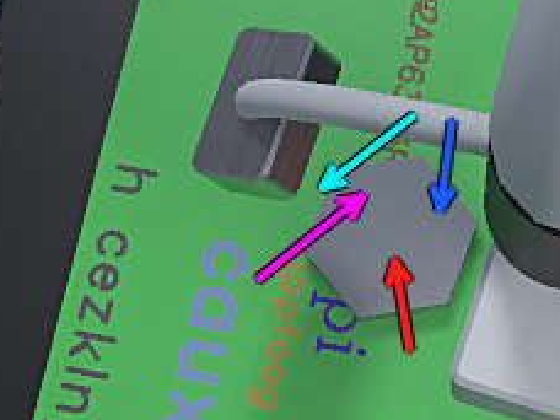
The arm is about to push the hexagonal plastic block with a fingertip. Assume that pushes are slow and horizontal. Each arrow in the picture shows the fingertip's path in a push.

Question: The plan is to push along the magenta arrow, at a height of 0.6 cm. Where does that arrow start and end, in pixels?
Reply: From [259, 278] to [362, 196]

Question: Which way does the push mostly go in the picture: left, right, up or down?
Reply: right

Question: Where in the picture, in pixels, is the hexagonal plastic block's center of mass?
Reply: [391, 238]

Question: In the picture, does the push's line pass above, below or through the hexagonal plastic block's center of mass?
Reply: Above it

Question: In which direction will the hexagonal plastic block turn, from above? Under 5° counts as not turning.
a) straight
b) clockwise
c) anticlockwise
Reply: b
